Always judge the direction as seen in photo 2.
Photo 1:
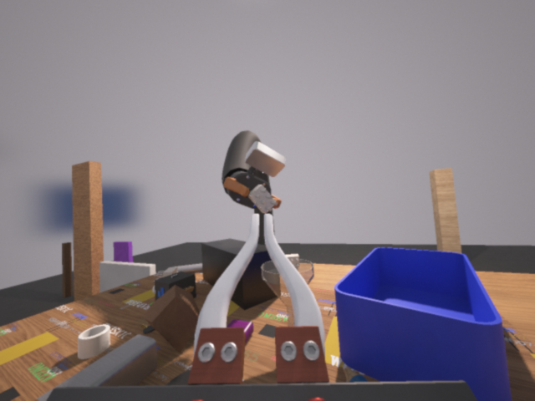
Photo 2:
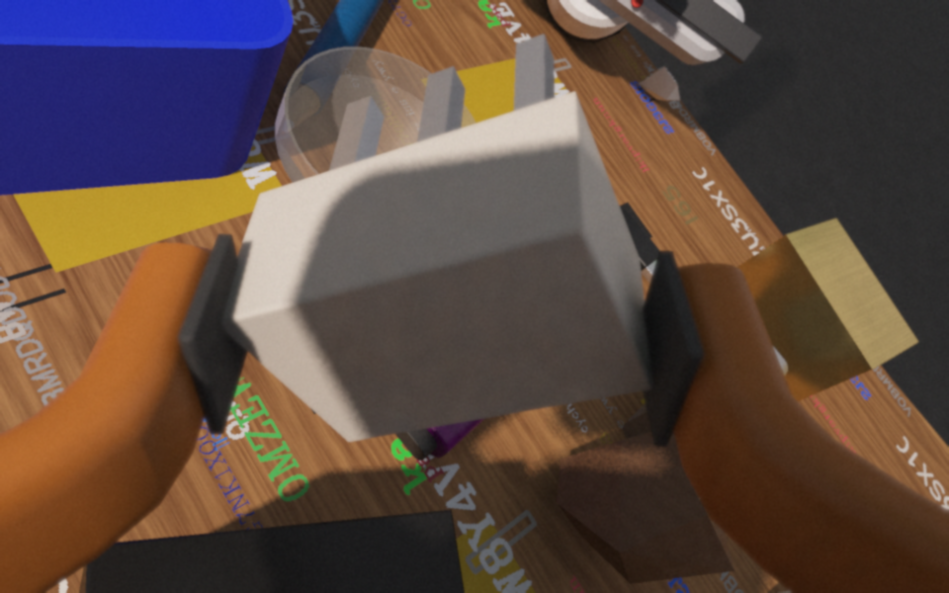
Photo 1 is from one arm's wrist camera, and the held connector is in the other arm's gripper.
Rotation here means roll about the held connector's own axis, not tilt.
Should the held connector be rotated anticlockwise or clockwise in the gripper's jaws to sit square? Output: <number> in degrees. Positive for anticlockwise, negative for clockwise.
-27
